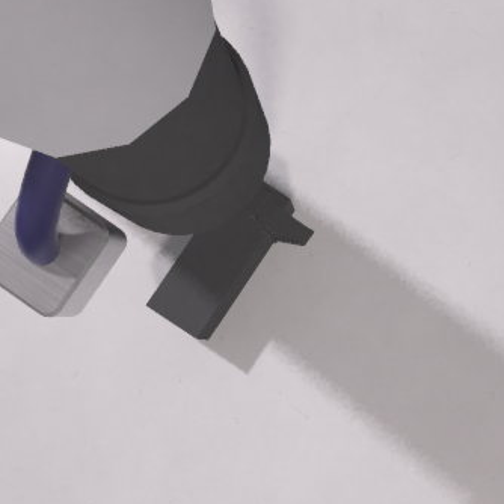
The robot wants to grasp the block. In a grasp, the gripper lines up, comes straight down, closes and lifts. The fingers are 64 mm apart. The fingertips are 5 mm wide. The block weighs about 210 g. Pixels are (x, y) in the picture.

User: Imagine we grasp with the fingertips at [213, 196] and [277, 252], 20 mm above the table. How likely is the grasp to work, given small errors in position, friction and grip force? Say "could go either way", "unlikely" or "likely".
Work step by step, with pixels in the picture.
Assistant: Way in: clear.
The fingers overlap it by 26 mm from their tips.
Width at the pads: 43 mm
Once gripped, the pads press on it about 10° from head-on.
Weight: about 210 g
Center of mass: [223, 255], 28 mm horizontally from the middle of where it's gripped
The pads can hold that.
Answer: likely
